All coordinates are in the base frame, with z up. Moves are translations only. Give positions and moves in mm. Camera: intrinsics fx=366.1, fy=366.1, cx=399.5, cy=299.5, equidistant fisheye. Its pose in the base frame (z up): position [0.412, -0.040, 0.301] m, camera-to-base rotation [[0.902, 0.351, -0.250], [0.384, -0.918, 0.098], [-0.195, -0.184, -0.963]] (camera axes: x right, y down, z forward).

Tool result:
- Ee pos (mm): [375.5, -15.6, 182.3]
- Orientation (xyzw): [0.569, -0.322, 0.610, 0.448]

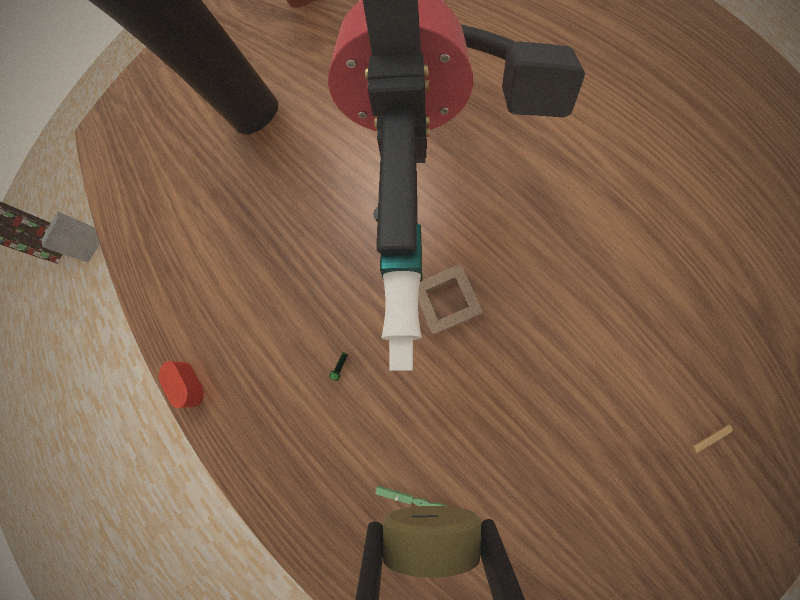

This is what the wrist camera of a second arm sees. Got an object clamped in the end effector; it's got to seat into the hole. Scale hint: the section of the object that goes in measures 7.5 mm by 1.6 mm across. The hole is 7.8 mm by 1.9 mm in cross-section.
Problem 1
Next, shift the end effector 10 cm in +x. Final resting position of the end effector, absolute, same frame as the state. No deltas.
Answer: [475.5, -15.6, 182.3]
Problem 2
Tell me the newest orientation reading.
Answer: [0.569, -0.322, 0.610, 0.448]
